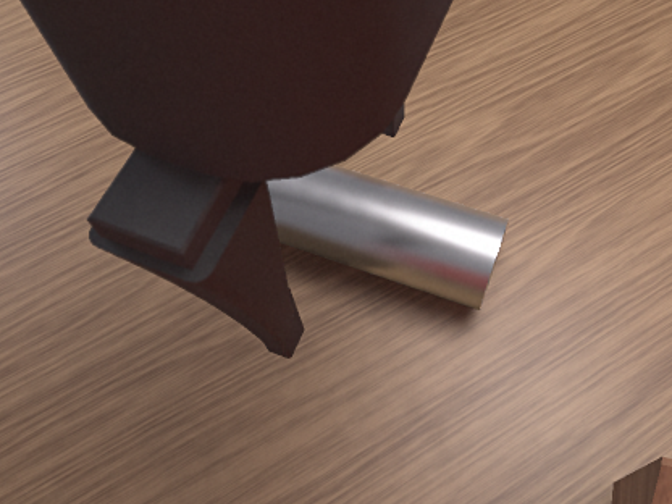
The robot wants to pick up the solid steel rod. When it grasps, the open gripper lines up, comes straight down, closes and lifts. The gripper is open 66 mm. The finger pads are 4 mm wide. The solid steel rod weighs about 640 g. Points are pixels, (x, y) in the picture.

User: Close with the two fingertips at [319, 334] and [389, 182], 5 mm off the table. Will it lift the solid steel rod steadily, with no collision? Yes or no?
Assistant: Yes
